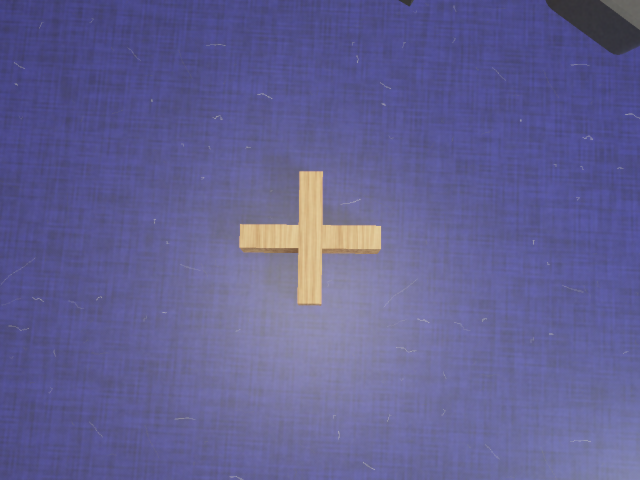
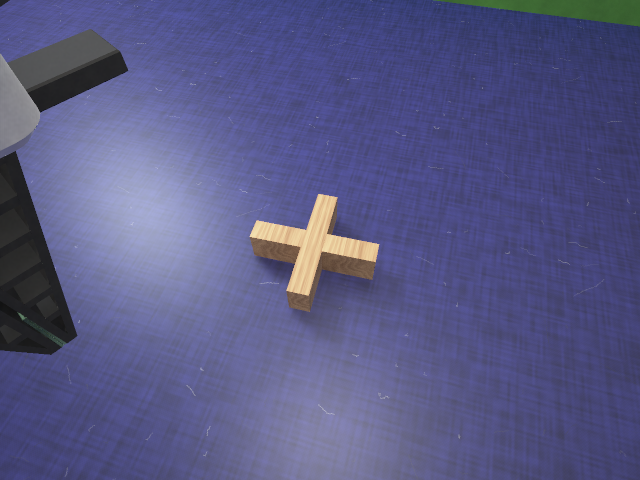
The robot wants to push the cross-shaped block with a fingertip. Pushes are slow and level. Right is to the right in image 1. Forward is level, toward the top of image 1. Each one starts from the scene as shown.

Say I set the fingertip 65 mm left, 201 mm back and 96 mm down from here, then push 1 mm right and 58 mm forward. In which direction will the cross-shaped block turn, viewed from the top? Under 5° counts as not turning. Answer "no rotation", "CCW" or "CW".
no rotation

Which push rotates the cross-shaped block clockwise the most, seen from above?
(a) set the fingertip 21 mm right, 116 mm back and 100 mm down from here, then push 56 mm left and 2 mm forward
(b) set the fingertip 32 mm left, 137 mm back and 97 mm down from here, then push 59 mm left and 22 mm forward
(b)

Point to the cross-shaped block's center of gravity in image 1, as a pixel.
[310, 239]
